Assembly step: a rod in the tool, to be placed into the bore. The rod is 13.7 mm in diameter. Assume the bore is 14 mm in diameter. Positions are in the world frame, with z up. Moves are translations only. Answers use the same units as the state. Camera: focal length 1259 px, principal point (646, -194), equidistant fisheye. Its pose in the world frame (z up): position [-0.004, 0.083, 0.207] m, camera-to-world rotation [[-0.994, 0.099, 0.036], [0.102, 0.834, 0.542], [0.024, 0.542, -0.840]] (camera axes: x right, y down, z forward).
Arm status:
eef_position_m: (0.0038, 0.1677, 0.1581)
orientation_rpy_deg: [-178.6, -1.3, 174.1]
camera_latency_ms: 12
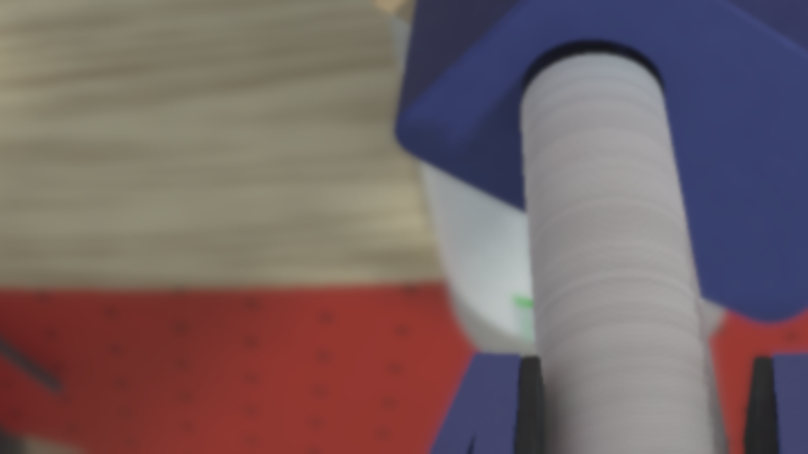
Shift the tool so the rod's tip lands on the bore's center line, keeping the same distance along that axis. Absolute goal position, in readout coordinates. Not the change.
(0.0038, 0.1677, 0.1581)
